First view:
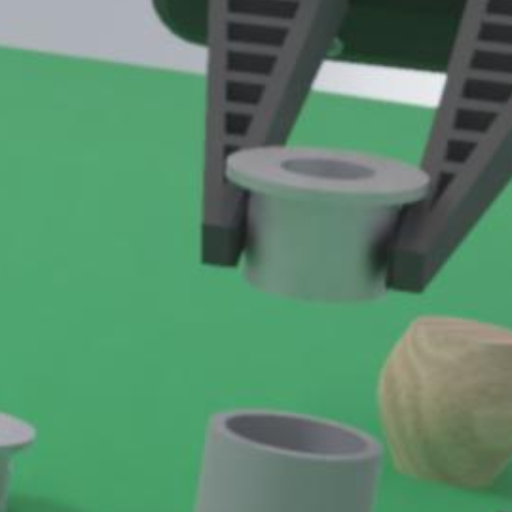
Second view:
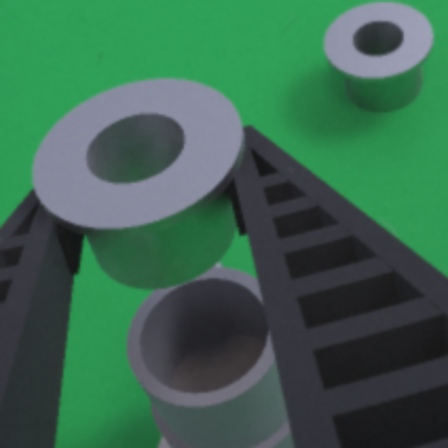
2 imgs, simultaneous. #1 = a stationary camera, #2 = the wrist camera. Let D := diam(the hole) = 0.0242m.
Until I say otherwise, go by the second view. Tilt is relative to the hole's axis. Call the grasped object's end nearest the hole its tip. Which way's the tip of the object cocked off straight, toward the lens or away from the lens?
Toward
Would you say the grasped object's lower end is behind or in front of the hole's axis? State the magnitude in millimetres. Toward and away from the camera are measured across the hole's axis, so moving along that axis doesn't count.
Behind, 4 mm
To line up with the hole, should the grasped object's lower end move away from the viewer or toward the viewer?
Toward
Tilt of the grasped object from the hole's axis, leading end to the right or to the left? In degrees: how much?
Left, 3.8 deg
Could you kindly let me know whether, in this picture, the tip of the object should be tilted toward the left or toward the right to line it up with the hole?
The tip should be tilted toward the right.
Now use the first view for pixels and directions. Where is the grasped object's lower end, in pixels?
x=315, y=282
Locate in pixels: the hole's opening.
x=296, y=434
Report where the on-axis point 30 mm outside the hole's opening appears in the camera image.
x=325, y=257
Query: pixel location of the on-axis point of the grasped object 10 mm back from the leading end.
x=322, y=222
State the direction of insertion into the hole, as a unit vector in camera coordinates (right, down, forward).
[-0.15, 0.96, 0.24]
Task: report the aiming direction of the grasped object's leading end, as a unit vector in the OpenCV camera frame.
[-0.08, 0.94, 0.32]
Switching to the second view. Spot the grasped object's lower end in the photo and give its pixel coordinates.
x=164, y=231
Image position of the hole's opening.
x=203, y=333
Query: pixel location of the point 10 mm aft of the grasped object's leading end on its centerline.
x=149, y=188
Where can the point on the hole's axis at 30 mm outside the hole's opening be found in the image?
x=159, y=241
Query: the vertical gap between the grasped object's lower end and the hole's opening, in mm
26 mm
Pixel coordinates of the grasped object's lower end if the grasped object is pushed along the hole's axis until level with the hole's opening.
x=201, y=313
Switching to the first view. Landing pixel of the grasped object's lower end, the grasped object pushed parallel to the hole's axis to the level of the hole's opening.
x=289, y=439
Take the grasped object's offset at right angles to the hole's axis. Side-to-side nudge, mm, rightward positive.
1 mm
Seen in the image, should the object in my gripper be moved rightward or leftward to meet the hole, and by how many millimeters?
Rightward, 1 mm
